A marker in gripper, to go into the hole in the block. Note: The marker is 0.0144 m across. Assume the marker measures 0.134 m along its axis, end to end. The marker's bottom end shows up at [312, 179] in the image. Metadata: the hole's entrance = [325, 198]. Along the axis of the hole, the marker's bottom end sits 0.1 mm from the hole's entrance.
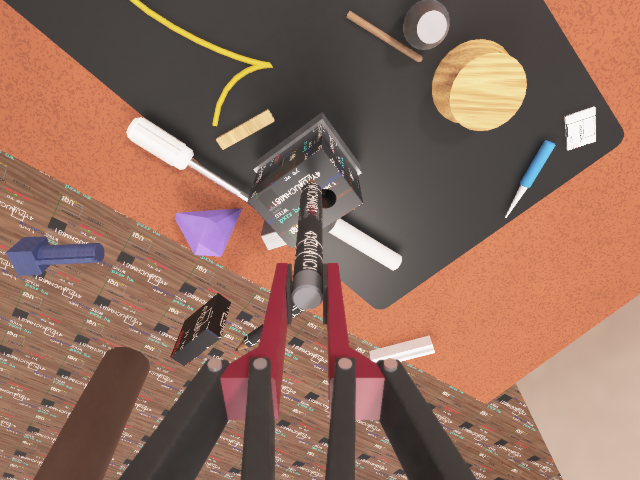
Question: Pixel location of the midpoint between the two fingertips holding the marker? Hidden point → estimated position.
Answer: [307, 282]
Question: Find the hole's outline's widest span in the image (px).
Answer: 22 px
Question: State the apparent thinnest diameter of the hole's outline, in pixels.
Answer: 20 px
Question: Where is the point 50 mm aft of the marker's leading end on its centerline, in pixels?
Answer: [310, 211]
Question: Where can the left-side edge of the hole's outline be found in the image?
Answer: [314, 198]
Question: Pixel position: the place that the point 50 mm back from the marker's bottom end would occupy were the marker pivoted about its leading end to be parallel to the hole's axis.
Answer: [310, 211]
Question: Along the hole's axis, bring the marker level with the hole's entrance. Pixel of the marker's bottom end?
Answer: [312, 179]
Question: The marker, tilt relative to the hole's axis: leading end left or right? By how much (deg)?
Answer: 0°
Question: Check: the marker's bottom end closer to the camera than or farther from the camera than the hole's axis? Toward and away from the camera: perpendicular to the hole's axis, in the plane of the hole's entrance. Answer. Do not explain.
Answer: Closer
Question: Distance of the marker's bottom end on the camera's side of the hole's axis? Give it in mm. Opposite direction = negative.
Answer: 15.6
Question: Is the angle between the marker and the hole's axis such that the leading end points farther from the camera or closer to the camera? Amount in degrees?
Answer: 0°
